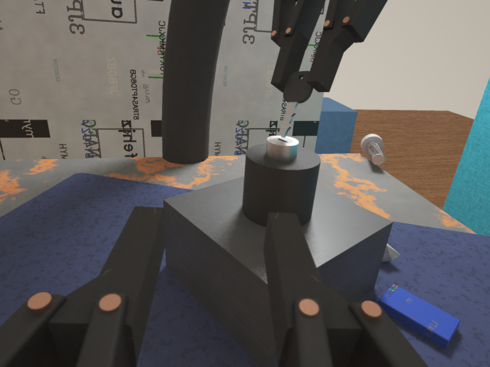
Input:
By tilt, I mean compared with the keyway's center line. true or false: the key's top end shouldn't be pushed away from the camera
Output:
true
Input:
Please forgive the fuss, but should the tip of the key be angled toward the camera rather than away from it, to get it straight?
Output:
No
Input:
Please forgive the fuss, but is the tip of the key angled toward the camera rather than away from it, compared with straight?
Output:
Yes
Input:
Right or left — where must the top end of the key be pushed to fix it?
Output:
It must be pushed to the left.
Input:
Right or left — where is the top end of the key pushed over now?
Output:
It is pushed over to the right.
